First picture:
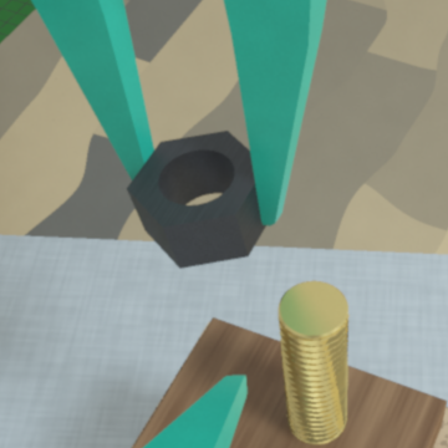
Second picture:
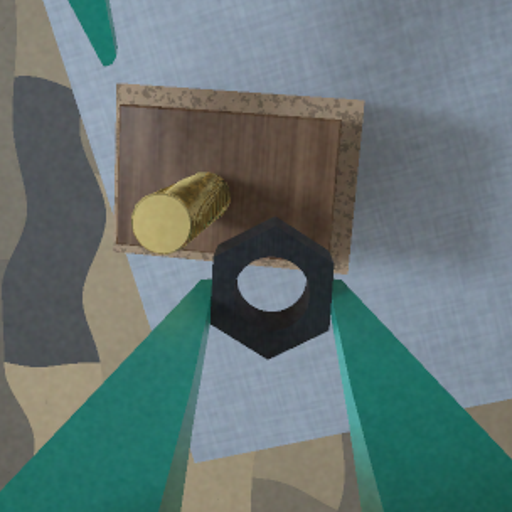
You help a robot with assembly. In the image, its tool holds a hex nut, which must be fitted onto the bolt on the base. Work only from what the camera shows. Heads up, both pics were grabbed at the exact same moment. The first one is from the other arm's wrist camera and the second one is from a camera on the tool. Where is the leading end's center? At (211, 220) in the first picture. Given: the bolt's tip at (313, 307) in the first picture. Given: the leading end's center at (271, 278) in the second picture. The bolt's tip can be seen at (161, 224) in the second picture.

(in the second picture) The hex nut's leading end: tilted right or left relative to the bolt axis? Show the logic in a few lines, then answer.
Leading end at (271, 278)
10 mm back along its center line: (271, 287)
If it were straight, that would be at (267, 287)
The difference has a component of 4.3 px right
At about 3.59 px/mm, that's 4.3 / 3.59 = 1.2 mm
Its rear end leans asin(1.2 / 10) = 7° that way, so its leading end points left
Answer: left
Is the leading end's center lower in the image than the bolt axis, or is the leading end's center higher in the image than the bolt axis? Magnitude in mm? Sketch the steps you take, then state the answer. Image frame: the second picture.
Leading end at (271, 278), bolt at (161, 224)
Gap along the axis ≈ 7.8 mm
Pushed straight on, it lands at (274, 271)
Its miss has a component of 44.3 px toward the bottom of the picture
Scale that way ≈ 3.2 px/mm
Offset = 44.3 / 3.2 = 13.8 mm
Answer: 13.8 mm lower
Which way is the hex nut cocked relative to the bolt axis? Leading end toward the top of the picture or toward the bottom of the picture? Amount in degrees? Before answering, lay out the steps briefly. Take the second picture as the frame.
Leading end at (271, 278)
10 mm back along its center line: (271, 287)
If it were straight, that would be at (267, 287)
The difference has a component of 0.4 px toward the top of the picture
At about 3.48 px/mm, that's 0.4 / 3.48 = 0.1 mm
Its rear end leans asin(0.1 / 10) = 1° that way, so its leading end points toward the bottom of the picture
Answer: 1 degree down
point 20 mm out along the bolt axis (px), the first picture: (311, 262)
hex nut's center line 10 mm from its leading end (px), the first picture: (202, 195)
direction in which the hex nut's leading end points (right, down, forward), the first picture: [0.06, 0.59, 0.81]
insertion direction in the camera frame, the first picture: [-0.06, 0.57, 0.82]
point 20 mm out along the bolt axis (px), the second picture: (140, 237)
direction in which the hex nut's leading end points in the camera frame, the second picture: [0.00, -0.18, 0.98]
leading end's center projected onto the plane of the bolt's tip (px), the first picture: (214, 237)
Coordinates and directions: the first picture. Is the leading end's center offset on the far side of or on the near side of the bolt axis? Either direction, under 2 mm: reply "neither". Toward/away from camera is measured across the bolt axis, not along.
far side
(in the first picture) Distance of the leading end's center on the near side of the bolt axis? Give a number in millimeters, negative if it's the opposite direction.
-28.1
